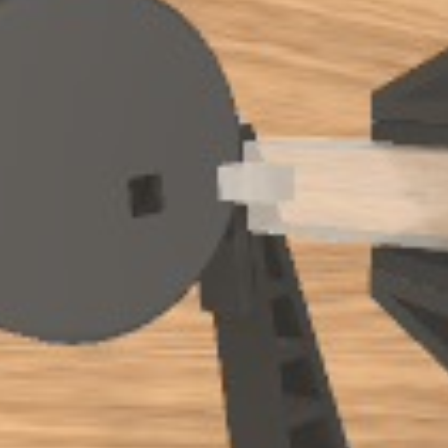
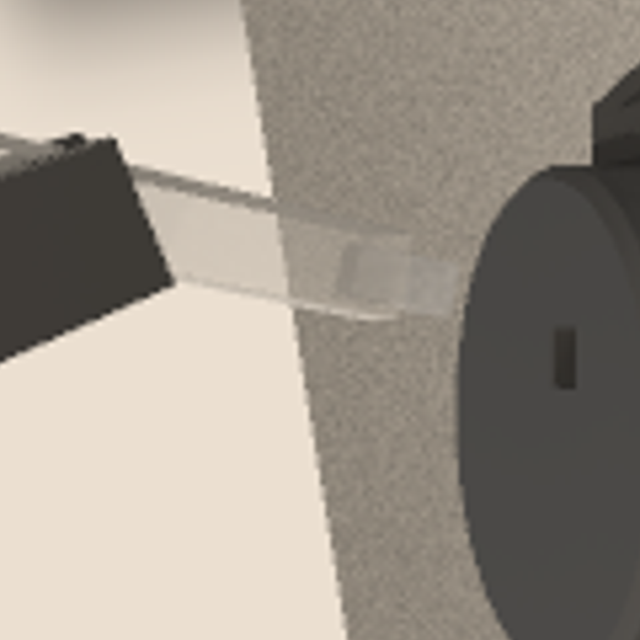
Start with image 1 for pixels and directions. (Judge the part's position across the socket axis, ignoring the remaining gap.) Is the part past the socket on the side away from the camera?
Yes

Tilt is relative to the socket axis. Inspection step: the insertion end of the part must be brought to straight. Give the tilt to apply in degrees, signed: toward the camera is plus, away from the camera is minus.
-12°

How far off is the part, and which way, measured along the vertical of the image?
2.7 mm toward the top
